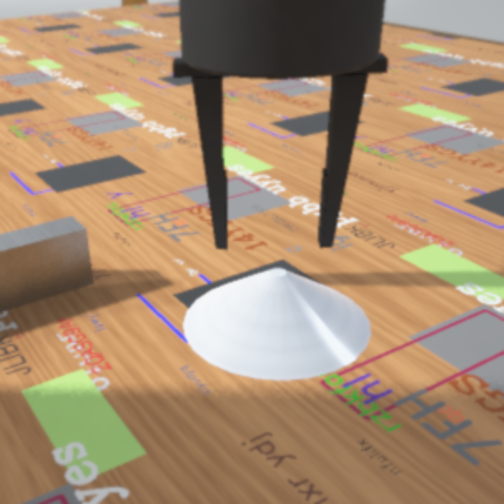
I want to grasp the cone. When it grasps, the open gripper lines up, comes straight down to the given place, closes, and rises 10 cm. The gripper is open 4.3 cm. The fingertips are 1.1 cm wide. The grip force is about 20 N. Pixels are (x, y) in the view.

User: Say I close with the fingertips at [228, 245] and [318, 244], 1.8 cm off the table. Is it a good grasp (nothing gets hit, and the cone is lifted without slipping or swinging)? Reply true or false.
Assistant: false
